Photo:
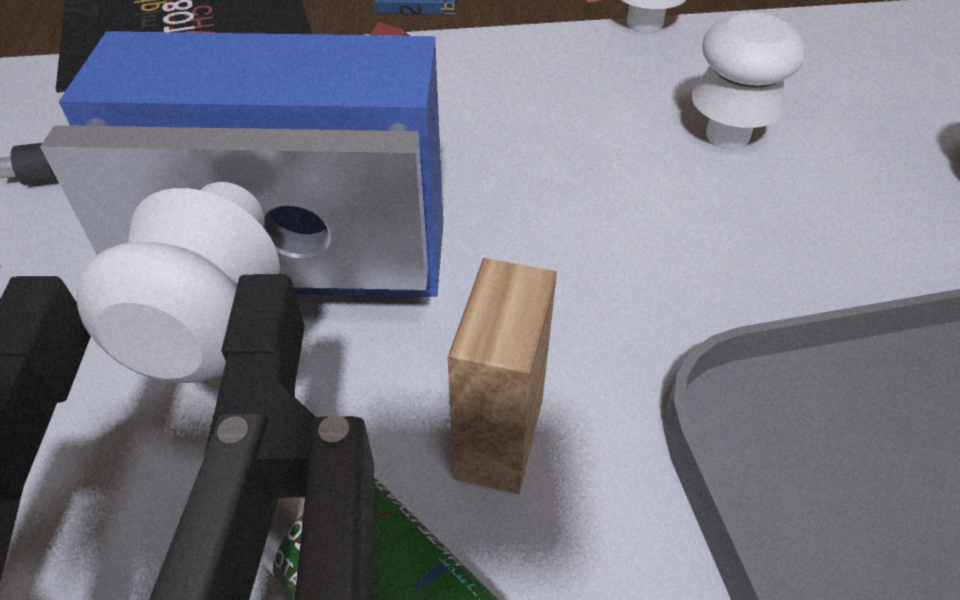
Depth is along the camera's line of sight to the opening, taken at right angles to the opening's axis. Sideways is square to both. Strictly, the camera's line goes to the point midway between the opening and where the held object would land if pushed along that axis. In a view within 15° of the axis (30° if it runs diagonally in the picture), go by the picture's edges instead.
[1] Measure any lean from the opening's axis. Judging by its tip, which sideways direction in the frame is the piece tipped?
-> Right
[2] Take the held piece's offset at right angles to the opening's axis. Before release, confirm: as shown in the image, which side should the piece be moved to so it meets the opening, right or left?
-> Right
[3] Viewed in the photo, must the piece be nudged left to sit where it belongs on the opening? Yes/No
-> No
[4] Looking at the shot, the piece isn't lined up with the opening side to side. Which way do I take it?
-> Right
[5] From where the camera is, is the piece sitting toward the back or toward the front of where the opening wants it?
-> front
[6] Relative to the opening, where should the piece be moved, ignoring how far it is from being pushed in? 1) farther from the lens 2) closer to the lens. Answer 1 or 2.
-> 1
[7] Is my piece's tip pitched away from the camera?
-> Yes.
